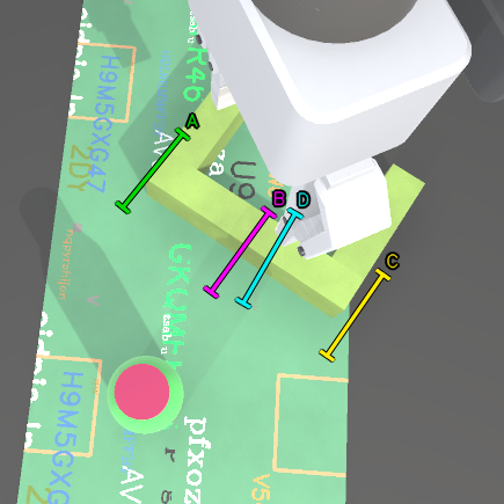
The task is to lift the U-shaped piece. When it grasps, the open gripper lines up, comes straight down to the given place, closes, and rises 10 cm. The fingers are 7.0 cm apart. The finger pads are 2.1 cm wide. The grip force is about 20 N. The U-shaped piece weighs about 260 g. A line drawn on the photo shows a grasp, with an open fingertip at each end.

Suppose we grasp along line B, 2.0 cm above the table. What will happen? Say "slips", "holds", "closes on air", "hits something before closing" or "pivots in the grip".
holds
